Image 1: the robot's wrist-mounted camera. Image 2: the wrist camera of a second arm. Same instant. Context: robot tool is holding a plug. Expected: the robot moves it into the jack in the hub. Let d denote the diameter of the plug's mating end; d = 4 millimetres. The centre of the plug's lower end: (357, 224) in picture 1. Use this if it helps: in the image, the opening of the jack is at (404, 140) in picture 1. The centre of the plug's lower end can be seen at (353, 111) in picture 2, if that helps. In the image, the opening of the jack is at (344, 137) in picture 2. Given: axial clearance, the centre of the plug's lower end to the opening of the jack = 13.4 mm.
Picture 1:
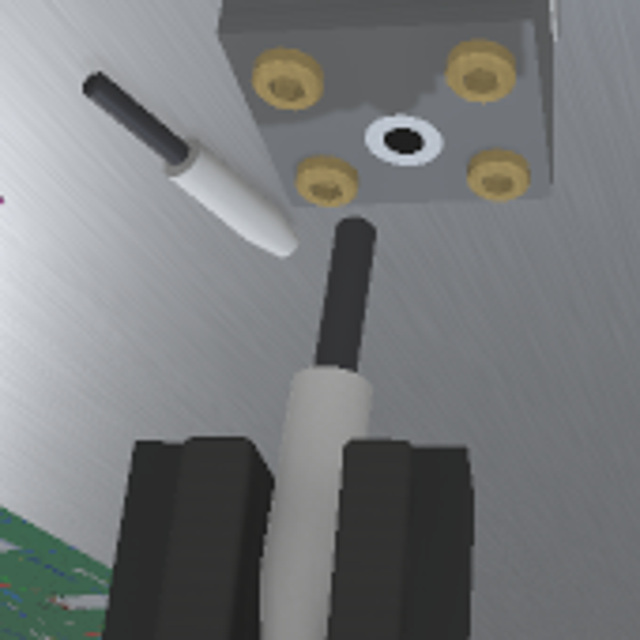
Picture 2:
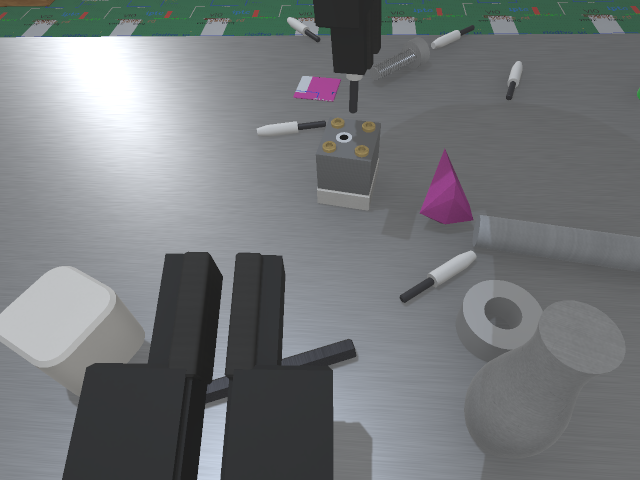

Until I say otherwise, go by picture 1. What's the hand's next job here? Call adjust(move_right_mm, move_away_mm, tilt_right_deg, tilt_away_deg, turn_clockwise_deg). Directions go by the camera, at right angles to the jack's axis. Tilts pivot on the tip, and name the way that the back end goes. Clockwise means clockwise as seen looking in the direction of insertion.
adjust(3.9, 2.8, 2, 0, 0)
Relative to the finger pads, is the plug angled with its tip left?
No
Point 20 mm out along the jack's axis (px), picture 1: (390, 301)
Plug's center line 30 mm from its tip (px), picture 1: (314, 508)
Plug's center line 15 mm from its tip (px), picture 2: (354, 82)
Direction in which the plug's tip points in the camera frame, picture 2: [0.02, 0.65, 0.76]
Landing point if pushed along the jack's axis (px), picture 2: (352, 134)
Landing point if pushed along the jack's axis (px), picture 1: (367, 118)
